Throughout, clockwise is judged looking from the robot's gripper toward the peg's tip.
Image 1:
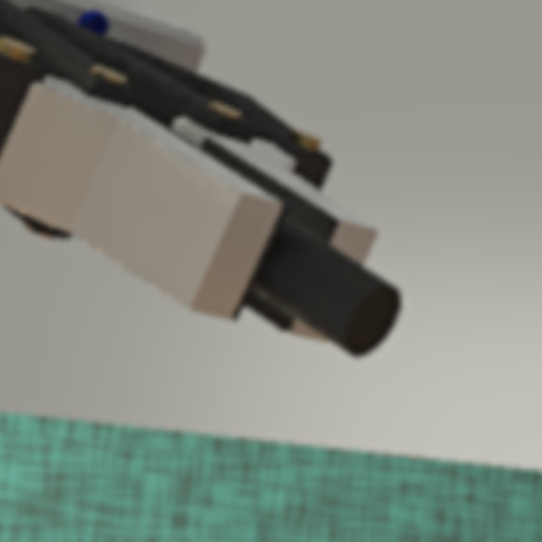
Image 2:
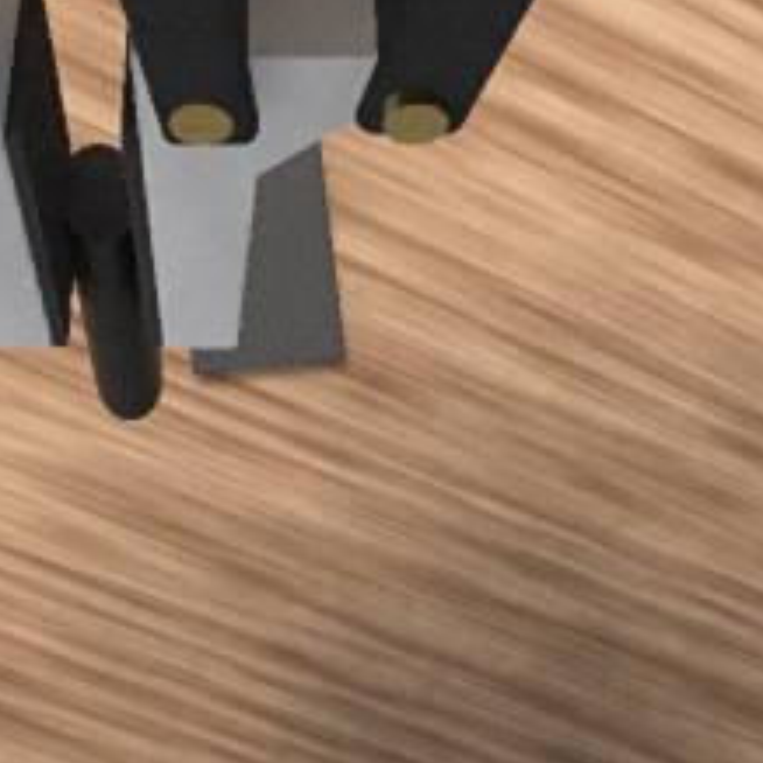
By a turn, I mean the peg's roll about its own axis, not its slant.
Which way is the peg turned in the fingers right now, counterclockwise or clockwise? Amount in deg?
counterclockwise, 8°
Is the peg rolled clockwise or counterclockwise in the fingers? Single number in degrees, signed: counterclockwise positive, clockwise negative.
+8
